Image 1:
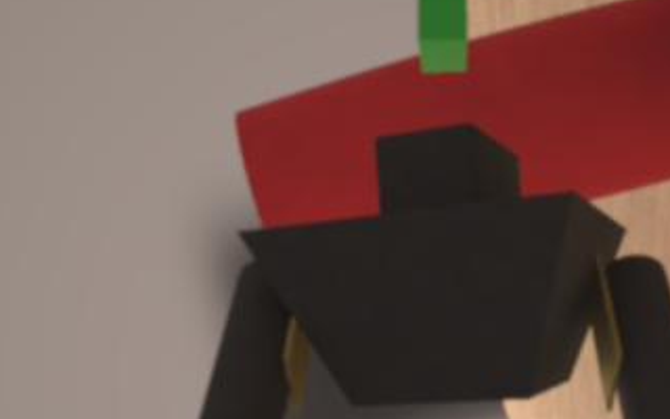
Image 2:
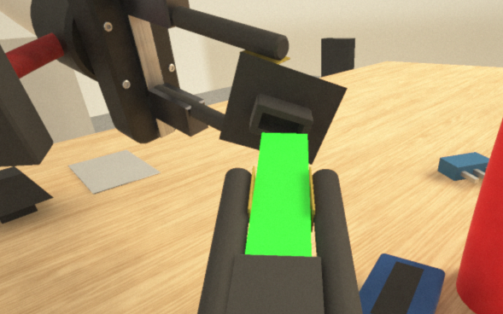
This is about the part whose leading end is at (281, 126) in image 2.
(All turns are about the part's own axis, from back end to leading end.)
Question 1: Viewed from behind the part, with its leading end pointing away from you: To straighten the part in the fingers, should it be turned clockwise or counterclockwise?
clockwise

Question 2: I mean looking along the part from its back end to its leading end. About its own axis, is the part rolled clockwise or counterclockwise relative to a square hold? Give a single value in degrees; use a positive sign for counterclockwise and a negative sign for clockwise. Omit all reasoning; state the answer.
+18

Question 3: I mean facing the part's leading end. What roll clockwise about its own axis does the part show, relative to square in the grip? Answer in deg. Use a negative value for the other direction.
+18

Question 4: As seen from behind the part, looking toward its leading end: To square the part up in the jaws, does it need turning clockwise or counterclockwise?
clockwise
